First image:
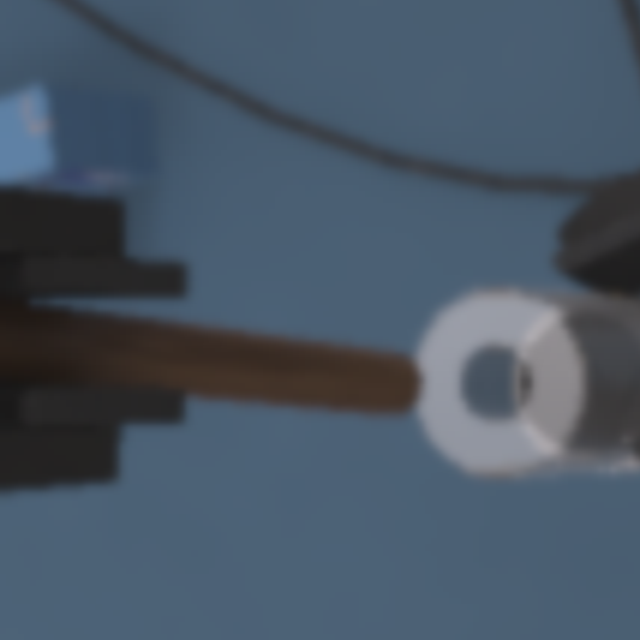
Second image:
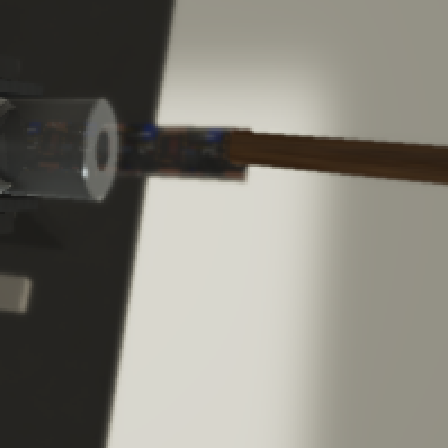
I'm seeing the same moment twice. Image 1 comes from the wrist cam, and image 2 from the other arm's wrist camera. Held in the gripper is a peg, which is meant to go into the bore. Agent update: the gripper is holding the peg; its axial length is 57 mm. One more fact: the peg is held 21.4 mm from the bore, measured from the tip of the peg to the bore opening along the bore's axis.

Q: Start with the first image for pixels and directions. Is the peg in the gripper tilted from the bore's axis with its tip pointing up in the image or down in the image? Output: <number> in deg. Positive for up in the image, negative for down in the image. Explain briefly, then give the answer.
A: Tip at (399, 385)
30 mm back along its center line: (184, 359)
If it were straight, that would be at (178, 386)
The difference has a component of 26.4 px up in the image
At about 13.78 px/mm, that's 26.4 / 13.78 = 1.9 mm
Its rear end leans asin(1.9 / 30) = 4° that way, so its tip points down in the image
=> -4
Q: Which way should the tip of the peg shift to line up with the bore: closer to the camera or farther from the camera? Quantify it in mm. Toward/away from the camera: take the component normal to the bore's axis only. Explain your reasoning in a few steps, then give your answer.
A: The first image: tip at (399, 385), bore at (495, 383)
The second image: tip at (228, 146), bore at (102, 150)
Let g be the gap along the axis, d the offset away from the first image's camera, and s the offset downward in the first image
s ≈ 0.1 mm
In the first image it looks 7.7 mm out along the axis: 0.48 g + 0.88 d = 7.7
In the second image it looks 19.4 mm out along the axis: 0.95 g + 0.29 d + 0.13 s = 19.4
Solving: g = 21.3 mm, d = -2.9 mm
=> 2.9 mm farther
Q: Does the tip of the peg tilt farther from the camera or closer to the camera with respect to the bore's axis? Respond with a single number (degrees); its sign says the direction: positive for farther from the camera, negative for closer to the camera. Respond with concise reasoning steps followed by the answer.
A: If it were straight, the peg would be seen about 32° from end-on
It's seen about 31° from end-on
Its rear end leans 32 - 31 = 1° closer to the camera, so its tip points farther from the camera
=> 1
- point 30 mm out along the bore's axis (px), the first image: (310, 384)
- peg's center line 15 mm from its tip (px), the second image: (333, 155)
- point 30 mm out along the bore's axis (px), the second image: (288, 157)
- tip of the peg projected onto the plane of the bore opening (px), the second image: (97, 141)
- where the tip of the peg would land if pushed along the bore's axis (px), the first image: (525, 384)
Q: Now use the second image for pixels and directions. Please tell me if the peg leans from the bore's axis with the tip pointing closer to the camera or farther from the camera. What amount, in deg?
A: 2° farther
